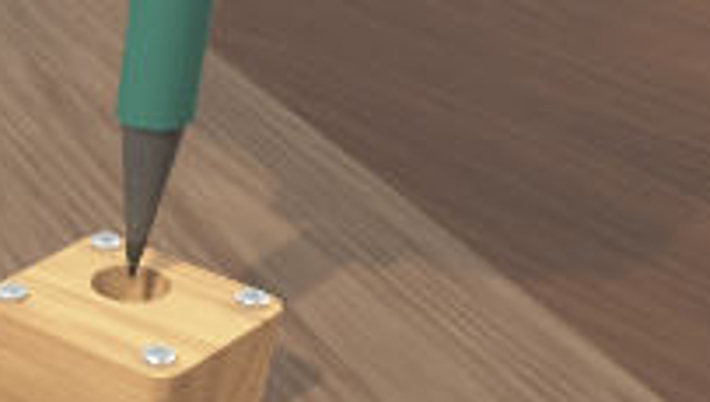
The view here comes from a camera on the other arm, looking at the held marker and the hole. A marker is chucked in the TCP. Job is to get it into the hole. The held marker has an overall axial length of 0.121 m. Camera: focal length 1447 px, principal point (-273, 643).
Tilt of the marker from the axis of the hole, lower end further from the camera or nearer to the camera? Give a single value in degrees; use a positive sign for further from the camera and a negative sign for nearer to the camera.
0
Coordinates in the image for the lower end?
(131, 275)
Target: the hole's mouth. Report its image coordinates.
(130, 283)
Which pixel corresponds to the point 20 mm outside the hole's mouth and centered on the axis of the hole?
(145, 188)
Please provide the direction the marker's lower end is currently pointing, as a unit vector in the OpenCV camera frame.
[0.05, 0.75, 0.66]
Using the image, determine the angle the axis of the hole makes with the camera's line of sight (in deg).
63 deg
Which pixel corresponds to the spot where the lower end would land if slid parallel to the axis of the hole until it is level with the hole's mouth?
(130, 283)
